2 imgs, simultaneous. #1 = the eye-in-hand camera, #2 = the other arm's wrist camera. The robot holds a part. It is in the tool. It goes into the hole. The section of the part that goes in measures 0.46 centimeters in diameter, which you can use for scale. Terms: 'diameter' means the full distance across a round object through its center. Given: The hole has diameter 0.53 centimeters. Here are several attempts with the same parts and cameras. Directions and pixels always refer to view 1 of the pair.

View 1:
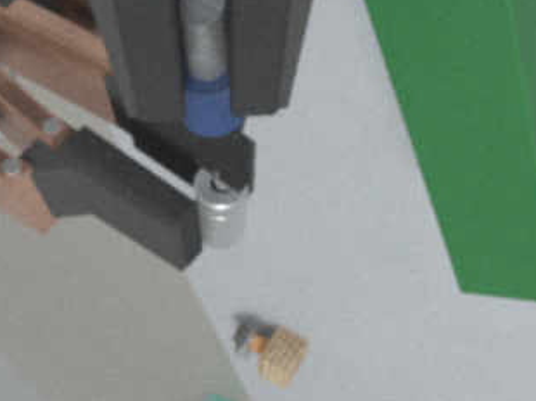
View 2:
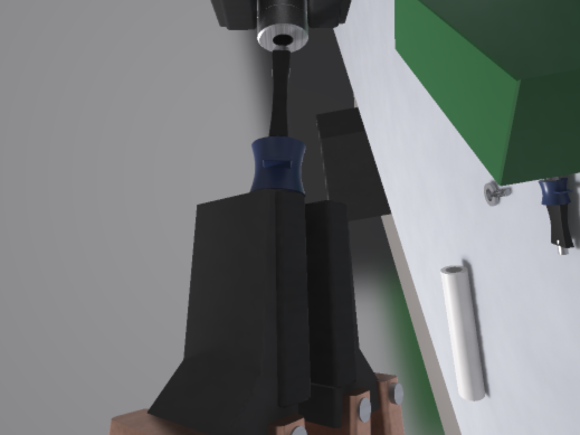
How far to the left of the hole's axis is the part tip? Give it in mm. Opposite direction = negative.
-1

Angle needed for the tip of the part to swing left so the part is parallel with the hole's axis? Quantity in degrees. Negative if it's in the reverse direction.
4.6

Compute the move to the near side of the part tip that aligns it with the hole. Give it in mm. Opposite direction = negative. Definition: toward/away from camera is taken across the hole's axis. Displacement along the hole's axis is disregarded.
-1

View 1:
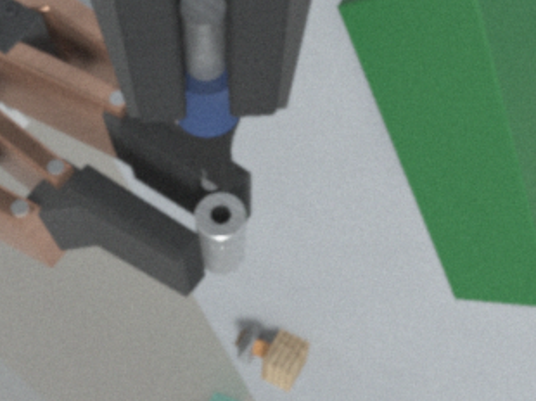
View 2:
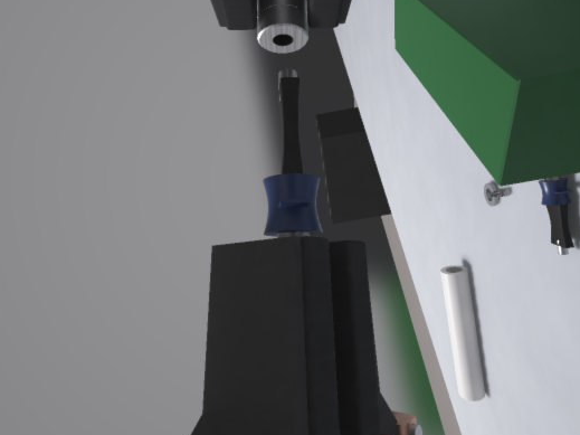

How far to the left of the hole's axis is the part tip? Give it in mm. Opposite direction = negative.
2

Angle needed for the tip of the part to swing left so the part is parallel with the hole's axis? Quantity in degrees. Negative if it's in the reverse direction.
0.0

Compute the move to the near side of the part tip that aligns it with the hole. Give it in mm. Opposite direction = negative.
3

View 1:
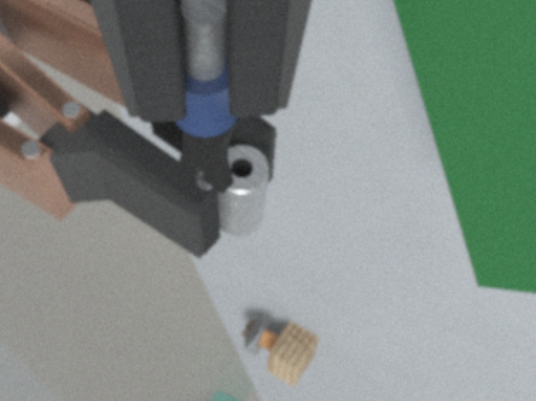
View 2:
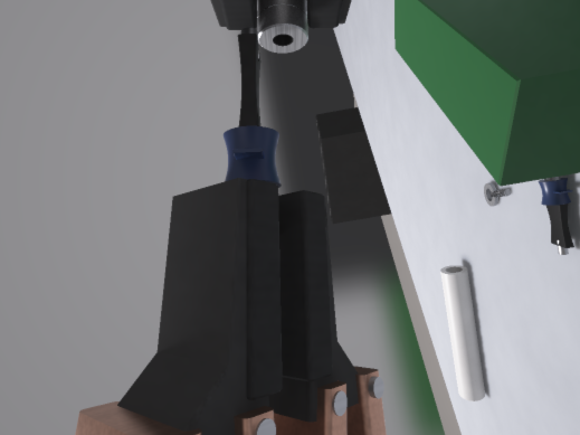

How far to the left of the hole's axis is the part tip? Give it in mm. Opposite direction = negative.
9

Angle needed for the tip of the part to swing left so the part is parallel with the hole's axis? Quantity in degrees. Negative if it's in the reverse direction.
-0.9

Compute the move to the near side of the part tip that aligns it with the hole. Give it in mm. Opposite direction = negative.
-4

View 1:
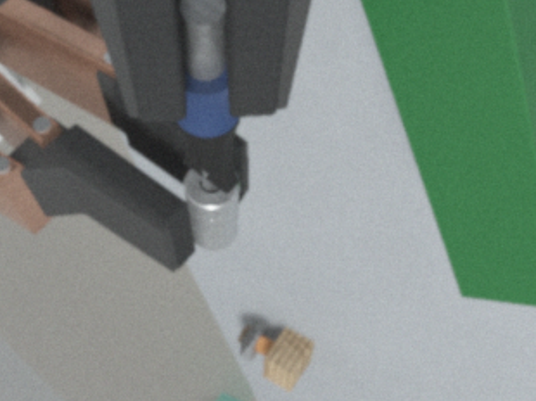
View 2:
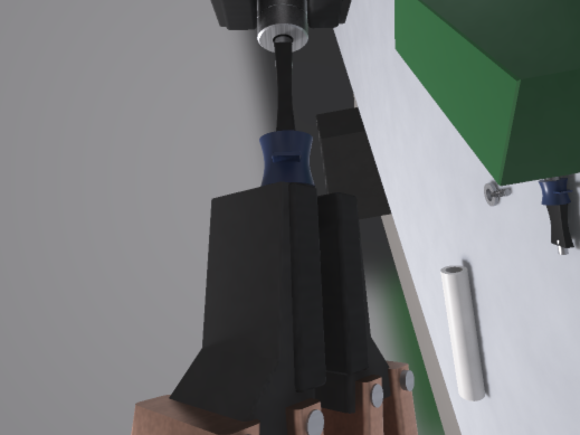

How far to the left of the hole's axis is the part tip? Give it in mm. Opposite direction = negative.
0

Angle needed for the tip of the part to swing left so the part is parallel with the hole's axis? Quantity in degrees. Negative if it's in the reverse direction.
0.0

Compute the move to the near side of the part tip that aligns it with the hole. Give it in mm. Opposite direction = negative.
0
